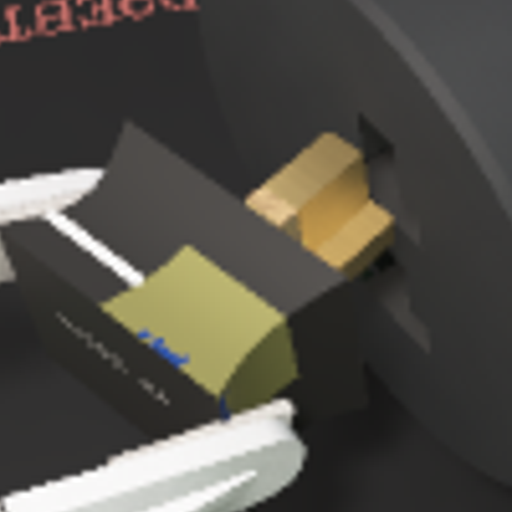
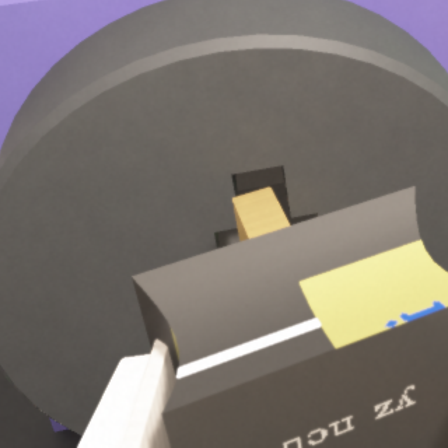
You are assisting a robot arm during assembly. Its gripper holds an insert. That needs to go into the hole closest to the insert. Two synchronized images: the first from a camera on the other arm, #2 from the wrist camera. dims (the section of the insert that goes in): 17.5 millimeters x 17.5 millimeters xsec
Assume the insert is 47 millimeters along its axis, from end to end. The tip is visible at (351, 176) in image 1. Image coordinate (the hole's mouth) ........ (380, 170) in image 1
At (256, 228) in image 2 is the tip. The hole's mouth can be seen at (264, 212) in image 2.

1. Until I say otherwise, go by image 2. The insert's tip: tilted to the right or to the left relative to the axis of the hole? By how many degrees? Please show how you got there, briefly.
Tip at (256, 228)
30 mm back along its center line: (309, 344)
If it were straight, that would be at (272, 352)
The difference has a component of 37.2 px to the right
At about 6.59 px/mm, that's 37.2 / 6.59 = 5.6 mm
Its tail end leans asin(5.6 / 30) = 11° that way, so its tip points to the left
Answer: 11° left

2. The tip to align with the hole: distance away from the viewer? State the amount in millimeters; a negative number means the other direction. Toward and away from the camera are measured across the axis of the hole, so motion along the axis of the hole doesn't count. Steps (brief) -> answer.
Image 2: tip at (256, 228), hole at (264, 212)
Image 1: tip at (351, 176), hole at (380, 170)
Let g be the gap along the axis, d the offset away from image 2's camera, and s the offset to the right in image 2
s ≈ -1.8 mm
In image 2 it looks 2.5 mm out along the axis: 0.61 g + 0.79 d + 0.01 s = 2.5
In image 1 it looks 4.2 mm out along the axis: 0.94 g + 0.28 d - 0.19 s = 4.2
Solving: g = 4.1 mm, d = 0.0 mm
Answer: 0.0

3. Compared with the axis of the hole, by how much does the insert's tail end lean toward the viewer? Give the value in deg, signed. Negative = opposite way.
-1

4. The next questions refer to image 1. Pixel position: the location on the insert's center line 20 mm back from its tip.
(260, 256)

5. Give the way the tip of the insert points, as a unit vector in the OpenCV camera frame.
[0.63, -0.61, 0.48]

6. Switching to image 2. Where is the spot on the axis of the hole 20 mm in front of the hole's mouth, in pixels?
(275, 285)

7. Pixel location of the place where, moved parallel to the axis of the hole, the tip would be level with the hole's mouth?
(255, 214)

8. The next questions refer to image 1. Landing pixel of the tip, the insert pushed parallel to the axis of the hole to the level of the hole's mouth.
(373, 163)
